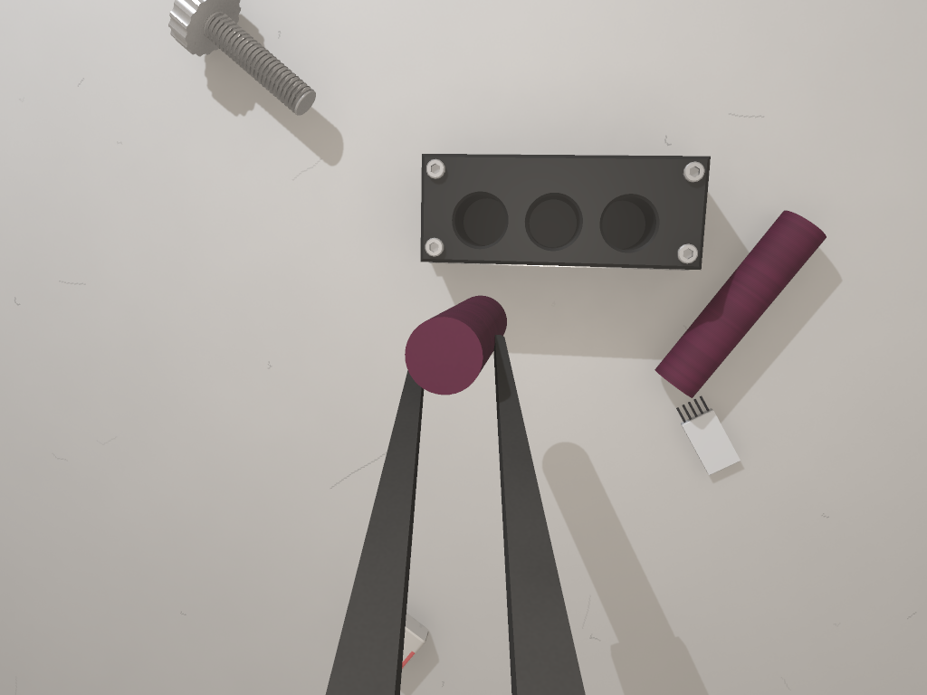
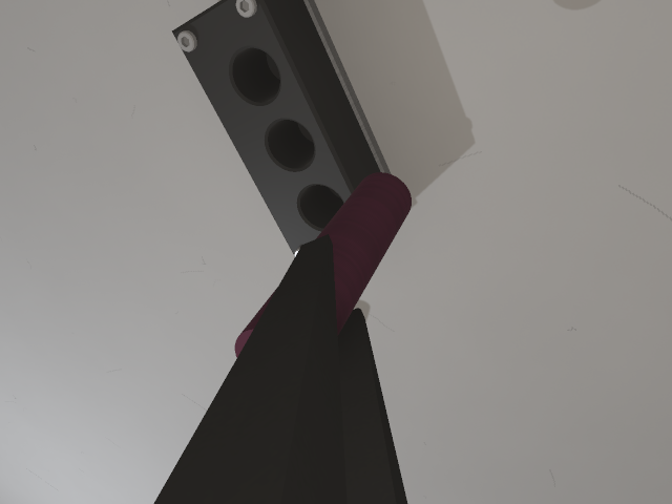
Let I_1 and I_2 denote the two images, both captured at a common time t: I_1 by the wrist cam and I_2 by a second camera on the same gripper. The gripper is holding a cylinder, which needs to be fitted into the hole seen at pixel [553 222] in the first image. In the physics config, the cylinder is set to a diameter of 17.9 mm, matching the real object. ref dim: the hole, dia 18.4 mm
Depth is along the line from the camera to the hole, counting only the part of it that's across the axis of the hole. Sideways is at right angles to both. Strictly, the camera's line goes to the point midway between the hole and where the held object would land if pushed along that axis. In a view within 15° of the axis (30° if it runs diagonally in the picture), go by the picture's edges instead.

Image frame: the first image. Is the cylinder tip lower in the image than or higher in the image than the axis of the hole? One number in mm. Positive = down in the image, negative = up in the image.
33.6

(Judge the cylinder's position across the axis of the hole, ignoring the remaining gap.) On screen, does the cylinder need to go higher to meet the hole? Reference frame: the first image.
Yes

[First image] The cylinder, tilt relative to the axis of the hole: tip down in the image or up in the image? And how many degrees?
Down, 1 degree

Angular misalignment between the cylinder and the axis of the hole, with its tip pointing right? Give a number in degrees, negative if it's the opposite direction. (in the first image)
1
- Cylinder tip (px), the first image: [480, 321]
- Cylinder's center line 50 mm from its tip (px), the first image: [459, 341]
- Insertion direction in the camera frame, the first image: [0.13, -0.16, 0.98]
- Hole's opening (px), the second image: [289, 145]
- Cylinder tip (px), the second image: [384, 198]
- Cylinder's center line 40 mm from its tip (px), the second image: [336, 268]
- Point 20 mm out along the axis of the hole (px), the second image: [263, 167]
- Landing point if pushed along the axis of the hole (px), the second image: [399, 175]
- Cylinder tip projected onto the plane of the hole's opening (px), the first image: [485, 315]

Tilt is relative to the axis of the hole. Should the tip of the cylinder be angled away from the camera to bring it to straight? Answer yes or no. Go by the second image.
yes

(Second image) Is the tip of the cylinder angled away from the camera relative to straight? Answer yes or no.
no
